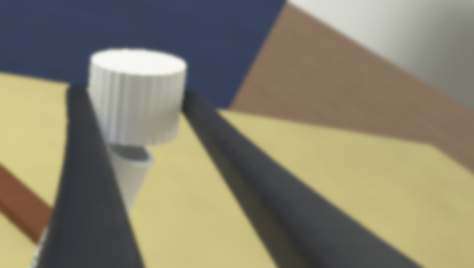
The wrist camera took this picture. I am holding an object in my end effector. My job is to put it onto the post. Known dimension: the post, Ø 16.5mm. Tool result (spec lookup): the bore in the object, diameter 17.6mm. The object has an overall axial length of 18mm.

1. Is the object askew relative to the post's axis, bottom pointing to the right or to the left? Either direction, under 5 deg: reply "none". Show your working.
Bottom at (132, 129)
10 mm back along its center line: (135, 92)
If it were straight, that would be at (147, 96)
The difference has a component of 12.9 px to the left
At about 3.99 px/mm, that's 12.9 / 3.99 = 3.2 mm
Its top leans asin(3.2 / 10) = 19° that way, so its bottom points to the right
Answer: Right
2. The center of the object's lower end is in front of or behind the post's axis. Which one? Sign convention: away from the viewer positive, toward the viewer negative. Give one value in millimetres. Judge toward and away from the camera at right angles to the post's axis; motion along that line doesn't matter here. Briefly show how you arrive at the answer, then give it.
Bottom at (132, 129), post at (125, 147)
Gap along the axis ≈ 6.4 mm
Pushed straight on, it lands at (122, 149)
Its miss has a component of 3.7 px toward the viewer
Scale that way ≈ 1.52 px/mm
Offset = 3.7 / 1.52 = 2.4 mm
Answer: -2.4
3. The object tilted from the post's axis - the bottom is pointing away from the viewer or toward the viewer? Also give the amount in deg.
Toward, 1 deg
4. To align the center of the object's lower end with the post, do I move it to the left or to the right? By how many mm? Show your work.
Bottom at (132, 129), post at (125, 147)
Gap along the axis ≈ 6.4 mm
Pushed straight on, it lands at (122, 149)
Its miss has a component of 1.6 px to the left
Scale that way ≈ 3.84 px/mm
Offset = 1.6 / 3.84 = 0.4 mm
Answer: Right, 0.4 mm
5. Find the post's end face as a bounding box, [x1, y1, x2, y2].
[96, 130, 154, 165]
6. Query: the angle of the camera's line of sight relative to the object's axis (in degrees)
70 deg
